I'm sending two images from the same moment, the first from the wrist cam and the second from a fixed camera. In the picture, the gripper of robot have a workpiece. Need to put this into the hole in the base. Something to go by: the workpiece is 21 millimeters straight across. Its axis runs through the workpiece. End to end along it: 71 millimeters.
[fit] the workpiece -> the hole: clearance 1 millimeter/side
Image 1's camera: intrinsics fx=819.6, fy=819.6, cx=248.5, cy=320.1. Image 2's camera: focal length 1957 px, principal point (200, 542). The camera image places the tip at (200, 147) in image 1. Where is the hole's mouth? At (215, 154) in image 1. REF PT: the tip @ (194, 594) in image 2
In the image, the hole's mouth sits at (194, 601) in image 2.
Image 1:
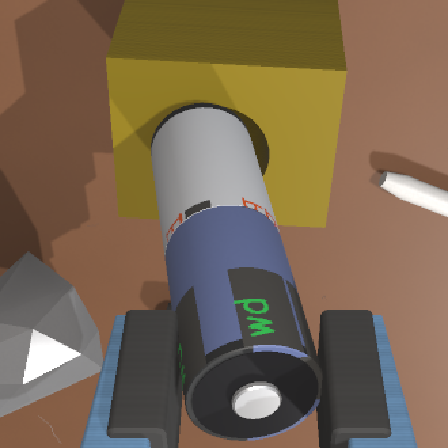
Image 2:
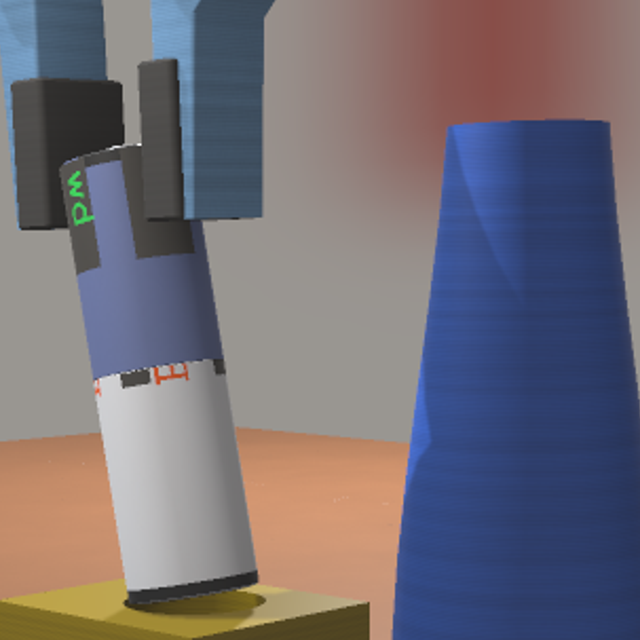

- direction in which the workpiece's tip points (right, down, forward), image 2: [0.16, 0.99, 0.03]
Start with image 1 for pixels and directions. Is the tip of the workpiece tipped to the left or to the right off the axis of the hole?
left
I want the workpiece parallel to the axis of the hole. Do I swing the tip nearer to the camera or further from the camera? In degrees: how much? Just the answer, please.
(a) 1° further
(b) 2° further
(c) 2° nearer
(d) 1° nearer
c
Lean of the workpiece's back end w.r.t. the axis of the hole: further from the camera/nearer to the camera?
nearer
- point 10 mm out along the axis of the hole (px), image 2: (193, 540)
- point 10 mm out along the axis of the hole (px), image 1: (212, 181)
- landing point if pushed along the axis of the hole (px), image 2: (194, 605)
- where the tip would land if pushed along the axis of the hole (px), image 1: (201, 142)
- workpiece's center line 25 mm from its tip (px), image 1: (216, 218)
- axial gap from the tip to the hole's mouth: 2 mm
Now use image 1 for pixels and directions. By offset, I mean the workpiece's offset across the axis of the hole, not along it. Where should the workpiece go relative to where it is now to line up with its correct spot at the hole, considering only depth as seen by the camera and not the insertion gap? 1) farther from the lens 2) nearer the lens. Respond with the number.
1
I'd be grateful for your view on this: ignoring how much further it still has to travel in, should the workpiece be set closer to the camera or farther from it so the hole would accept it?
farther
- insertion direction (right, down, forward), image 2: [0.02, 0.99, 0.15]
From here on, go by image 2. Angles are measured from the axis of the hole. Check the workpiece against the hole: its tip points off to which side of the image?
Right
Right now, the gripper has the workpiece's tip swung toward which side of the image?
Right
